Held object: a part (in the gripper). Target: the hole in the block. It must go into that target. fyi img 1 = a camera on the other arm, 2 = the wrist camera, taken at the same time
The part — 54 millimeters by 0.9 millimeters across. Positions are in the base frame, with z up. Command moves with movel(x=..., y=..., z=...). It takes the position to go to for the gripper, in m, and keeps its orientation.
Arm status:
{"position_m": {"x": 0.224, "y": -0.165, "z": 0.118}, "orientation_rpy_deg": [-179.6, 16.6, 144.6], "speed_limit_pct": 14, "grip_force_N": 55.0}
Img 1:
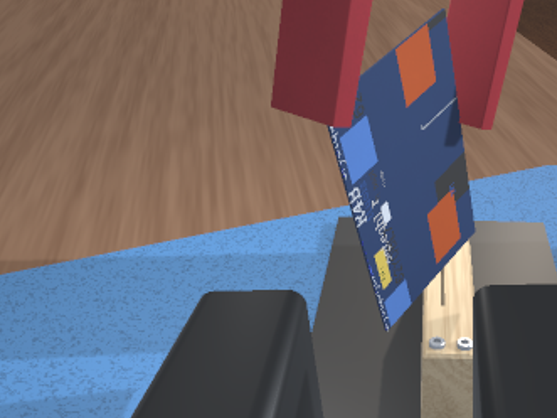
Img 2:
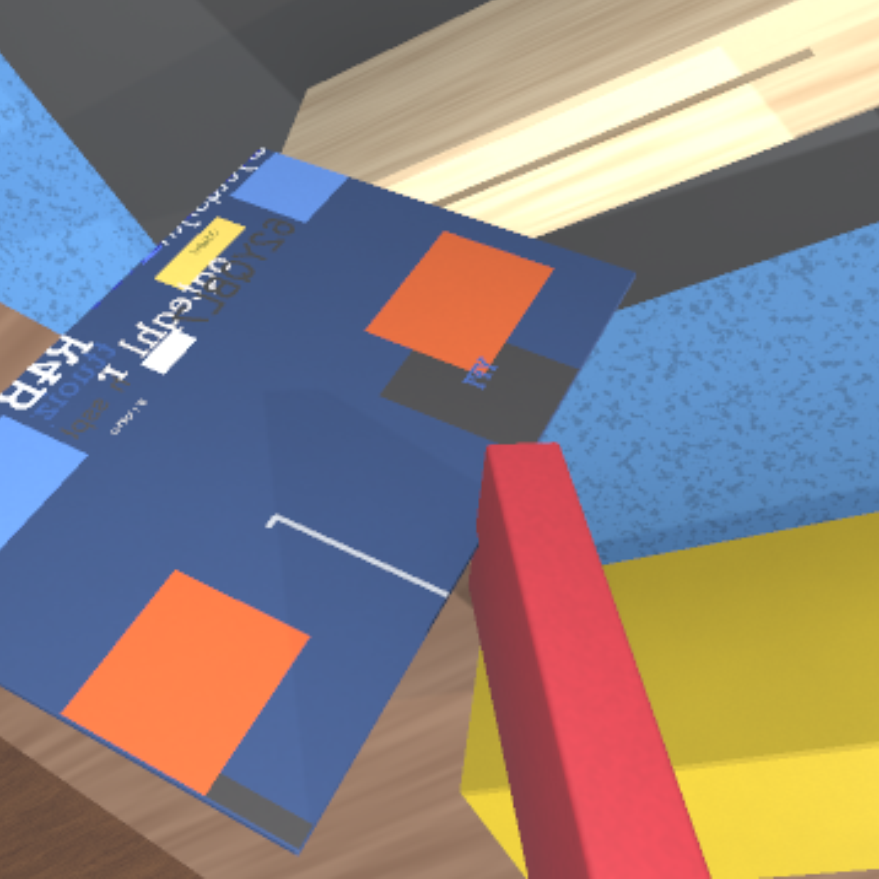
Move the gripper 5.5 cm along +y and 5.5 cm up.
movel(x=0.224, y=-0.110, z=0.173)
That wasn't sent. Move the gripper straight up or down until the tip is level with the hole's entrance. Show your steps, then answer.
Now at {"x": 0.224, "y": -0.165, "z": 0.118}
Move by {"x": 0.000, "y": 0.000, "z": -0.008}
x: 0.224 + 0.000 = 0.224
y: -0.165 + 0.000 = -0.165
z: 0.118 - 0.008 = 0.110
Answer: movel(x=0.224, y=-0.165, z=0.110)
